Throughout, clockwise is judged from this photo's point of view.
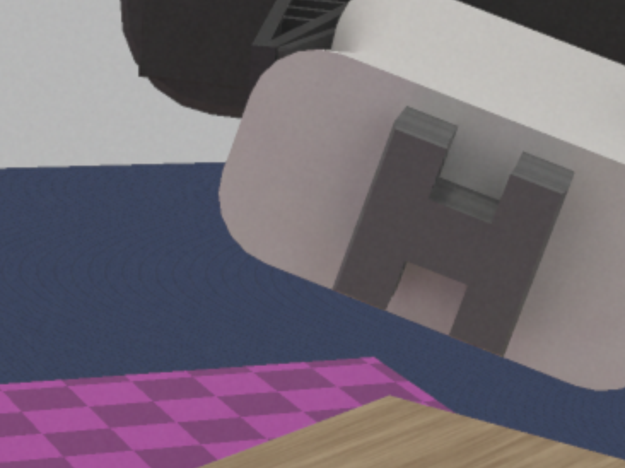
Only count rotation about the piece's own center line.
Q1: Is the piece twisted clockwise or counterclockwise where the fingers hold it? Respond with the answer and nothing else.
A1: Clockwise
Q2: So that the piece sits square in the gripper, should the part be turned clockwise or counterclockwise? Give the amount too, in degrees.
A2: 16.0° counterclockwise
